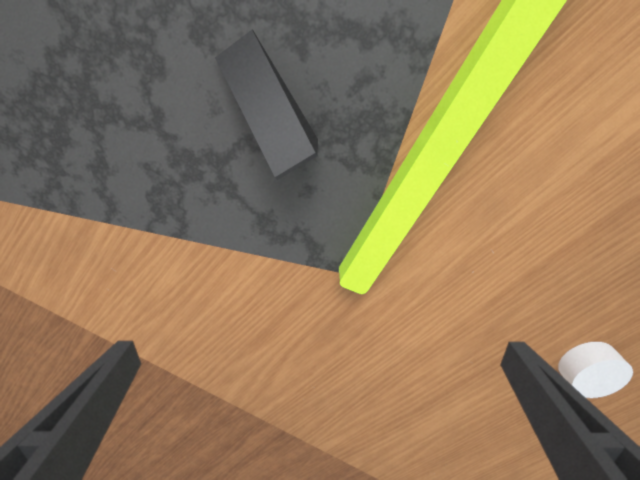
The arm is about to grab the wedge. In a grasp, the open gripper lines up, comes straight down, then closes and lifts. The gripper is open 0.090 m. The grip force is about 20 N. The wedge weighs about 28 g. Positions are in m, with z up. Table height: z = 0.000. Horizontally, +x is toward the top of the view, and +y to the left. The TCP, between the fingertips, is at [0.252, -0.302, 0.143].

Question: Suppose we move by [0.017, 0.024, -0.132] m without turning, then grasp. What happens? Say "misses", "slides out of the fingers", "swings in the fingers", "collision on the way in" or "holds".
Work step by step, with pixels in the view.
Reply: Open fingertips: [198, 148] and [358, 148]
Their height above the table: 0.011 m
Way in: clear.
The fingers overlap it by 0.027 m from their tips.
Width at the pads: 0.028 m
Once gripped, the pads press on it about 15° from head-on.
Weight: about 28 g
Center of mass: [276, 119], 0.019 m horizontally from the middle of where it's gripped
The pads can hold that.
Answer: holds

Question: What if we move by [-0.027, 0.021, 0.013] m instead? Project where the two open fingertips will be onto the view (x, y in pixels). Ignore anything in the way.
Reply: [57, 471] and [418, 473]

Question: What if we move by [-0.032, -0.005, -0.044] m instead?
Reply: [222, 325] and [444, 325]

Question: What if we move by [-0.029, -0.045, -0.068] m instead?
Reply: [321, 282] and [516, 283]

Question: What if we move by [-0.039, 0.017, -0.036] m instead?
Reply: [163, 351] and [391, 352]

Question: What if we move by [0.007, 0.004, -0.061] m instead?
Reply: [196, 219] and [426, 219]

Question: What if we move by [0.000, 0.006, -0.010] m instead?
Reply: [133, 323] and [466, 324]

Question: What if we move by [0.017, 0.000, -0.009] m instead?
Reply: [137, 275] and [504, 276]

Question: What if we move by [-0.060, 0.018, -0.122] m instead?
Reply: [223, 272] and [363, 273]
